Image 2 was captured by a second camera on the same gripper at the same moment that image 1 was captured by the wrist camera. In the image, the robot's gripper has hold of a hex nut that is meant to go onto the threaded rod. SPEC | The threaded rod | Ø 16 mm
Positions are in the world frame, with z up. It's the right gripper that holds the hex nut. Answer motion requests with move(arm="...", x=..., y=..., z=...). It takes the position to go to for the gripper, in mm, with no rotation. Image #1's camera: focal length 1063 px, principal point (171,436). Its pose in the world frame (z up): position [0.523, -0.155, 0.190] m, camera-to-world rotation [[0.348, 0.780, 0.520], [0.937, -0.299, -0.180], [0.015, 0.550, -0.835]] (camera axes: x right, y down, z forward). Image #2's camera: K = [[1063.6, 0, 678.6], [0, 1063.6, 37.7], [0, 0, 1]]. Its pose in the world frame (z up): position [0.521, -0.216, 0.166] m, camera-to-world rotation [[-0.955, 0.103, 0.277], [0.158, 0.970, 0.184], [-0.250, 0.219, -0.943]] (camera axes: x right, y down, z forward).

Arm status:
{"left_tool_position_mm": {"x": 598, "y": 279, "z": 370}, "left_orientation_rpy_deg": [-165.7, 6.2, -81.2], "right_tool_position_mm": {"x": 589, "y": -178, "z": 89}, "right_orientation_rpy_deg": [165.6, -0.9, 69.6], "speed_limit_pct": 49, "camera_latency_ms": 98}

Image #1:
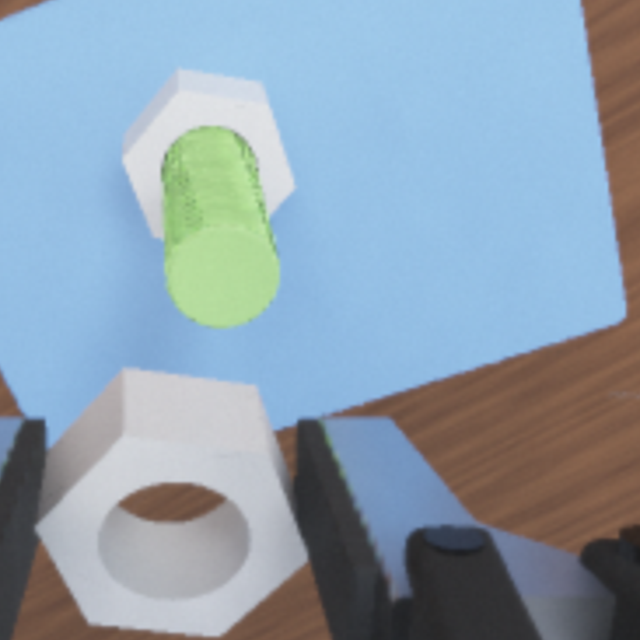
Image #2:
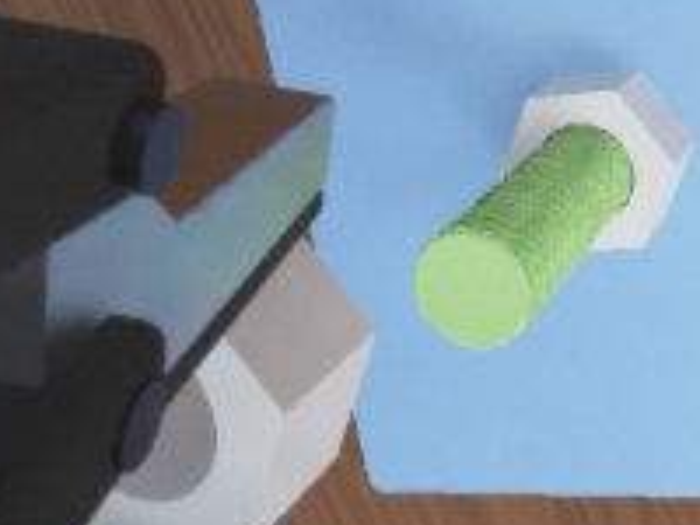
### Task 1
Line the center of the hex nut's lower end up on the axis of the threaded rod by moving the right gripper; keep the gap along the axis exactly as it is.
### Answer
move(arm="right", x=582, y=-167, z=89)
